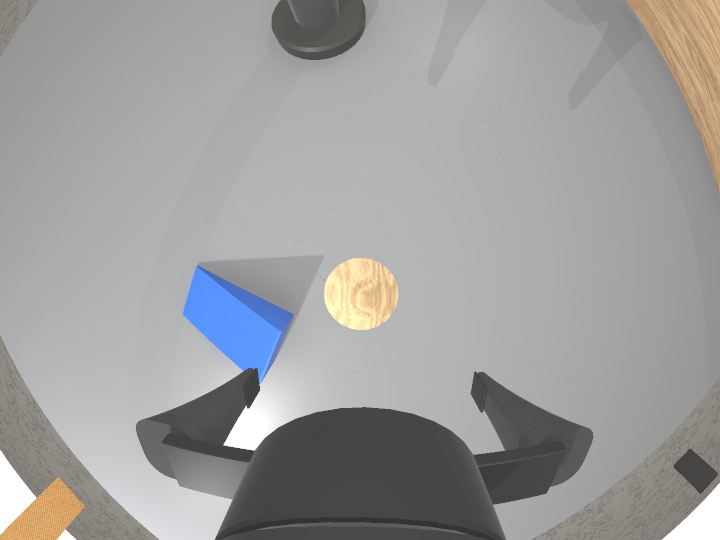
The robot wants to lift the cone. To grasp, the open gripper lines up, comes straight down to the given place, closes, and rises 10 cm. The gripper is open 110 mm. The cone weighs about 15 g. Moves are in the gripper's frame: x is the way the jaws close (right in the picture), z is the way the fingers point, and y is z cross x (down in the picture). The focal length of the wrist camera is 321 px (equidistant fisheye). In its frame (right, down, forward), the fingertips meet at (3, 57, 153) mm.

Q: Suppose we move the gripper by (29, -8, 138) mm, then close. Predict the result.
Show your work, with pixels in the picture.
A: Open fingertips: (338, 298) and (458, 299)
Their height above the table: 6 mm
Way in: a finger hits the cone at (337, 296).
Answer: A finger hits the cone on the way in.

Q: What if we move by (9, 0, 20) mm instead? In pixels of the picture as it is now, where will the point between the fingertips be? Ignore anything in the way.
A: (381, 367)

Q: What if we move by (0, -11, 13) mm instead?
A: (366, 354)

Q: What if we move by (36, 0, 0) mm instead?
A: (437, 384)

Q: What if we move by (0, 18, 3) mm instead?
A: (365, 411)

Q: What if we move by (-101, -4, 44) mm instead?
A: (215, 335)

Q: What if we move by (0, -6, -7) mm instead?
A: (365, 381)

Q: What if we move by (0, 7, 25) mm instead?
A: (365, 373)

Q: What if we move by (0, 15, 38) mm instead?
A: (365, 375)
